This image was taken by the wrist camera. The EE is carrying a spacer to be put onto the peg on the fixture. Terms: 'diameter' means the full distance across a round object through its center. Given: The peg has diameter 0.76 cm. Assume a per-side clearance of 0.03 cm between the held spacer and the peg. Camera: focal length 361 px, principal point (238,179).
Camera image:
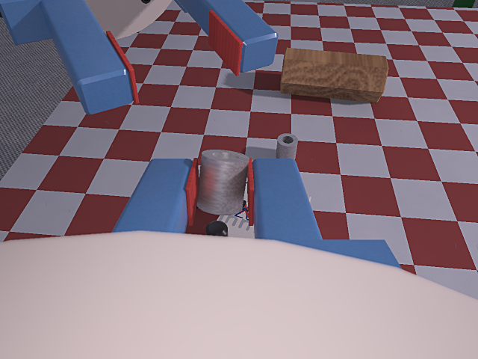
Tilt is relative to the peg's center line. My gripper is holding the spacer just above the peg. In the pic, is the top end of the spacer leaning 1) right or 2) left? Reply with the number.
1
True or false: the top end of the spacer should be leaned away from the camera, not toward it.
False
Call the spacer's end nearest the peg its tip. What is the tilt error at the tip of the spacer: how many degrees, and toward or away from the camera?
28.3° toward the camera
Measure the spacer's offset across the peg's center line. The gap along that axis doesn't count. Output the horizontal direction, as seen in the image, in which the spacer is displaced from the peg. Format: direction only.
right
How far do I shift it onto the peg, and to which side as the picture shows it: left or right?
1.4 mm to the left
